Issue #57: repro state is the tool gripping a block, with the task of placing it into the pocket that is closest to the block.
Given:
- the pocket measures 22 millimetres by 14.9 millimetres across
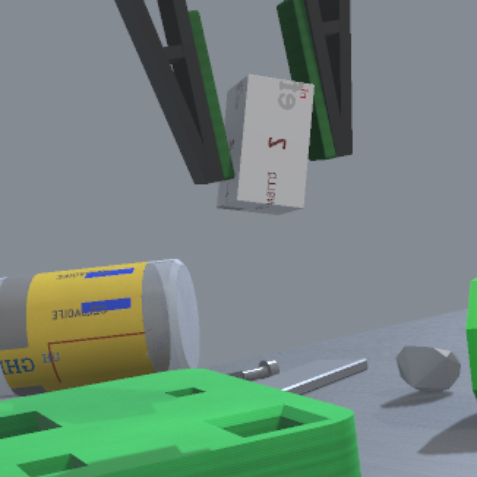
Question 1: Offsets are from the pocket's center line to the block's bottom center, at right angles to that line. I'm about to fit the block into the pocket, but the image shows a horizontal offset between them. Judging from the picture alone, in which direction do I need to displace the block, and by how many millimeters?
Left, 4.0 mm.
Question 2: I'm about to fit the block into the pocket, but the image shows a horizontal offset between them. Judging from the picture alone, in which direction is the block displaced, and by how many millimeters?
Right, 4.0 mm.
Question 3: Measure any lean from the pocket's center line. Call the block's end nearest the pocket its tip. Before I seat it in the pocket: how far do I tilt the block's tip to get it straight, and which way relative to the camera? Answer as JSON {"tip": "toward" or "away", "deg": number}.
{"tip": "away", "deg": 6}
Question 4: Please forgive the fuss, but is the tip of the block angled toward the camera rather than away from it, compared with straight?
Yes
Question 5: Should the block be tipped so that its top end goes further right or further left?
left
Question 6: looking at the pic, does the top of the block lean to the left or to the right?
right
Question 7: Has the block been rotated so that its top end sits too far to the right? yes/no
yes
